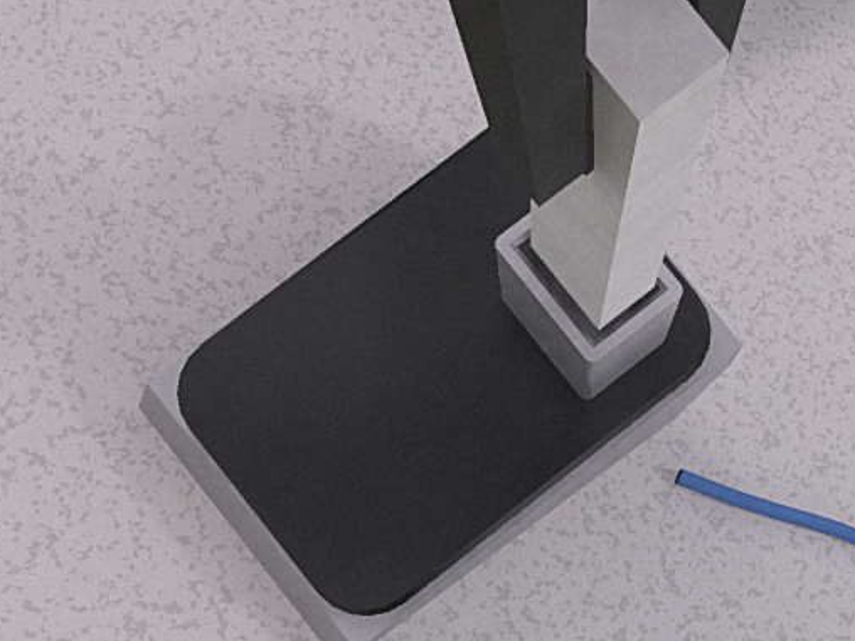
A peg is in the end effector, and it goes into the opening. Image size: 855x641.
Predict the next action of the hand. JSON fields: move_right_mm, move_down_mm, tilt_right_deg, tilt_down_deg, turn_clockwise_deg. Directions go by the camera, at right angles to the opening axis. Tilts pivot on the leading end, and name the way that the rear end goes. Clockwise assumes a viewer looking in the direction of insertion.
{"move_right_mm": -0.4, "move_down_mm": 0.0, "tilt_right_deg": 0, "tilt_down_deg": 0, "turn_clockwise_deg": 0}
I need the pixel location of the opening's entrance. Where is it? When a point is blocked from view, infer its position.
[589, 266]
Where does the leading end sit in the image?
[592, 266]
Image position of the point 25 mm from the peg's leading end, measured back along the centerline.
[599, 222]
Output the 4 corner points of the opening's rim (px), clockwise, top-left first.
[517, 244], [584, 193], [661, 288], [594, 340]
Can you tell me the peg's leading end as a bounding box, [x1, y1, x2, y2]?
[530, 203, 653, 330]
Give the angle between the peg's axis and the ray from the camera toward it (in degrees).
12.6
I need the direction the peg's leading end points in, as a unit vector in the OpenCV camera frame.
[-0.06, 0.13, 0.99]
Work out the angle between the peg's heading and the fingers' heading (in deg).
3.2
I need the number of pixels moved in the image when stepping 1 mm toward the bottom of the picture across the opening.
7.2
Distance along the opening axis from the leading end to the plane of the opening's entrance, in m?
Unclear from nearly end-on: probably 0.000 to 0.020 m. A look from the side would settle it.
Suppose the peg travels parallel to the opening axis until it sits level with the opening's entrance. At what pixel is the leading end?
[592, 266]
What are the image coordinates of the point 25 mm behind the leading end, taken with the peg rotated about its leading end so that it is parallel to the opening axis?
[597, 222]
